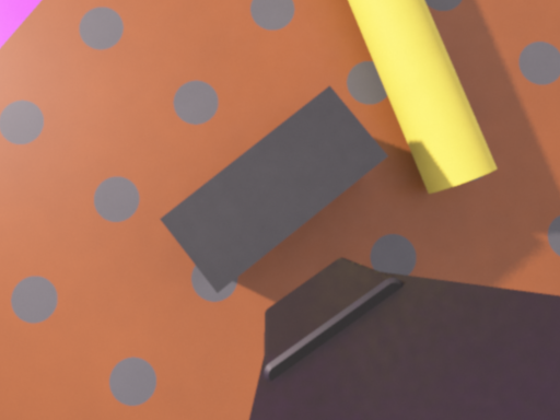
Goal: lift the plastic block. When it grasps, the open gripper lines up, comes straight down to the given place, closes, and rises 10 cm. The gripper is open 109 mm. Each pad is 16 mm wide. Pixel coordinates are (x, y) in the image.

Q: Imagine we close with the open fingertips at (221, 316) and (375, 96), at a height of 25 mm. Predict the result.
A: It's held firmly, and lifts cleanly.
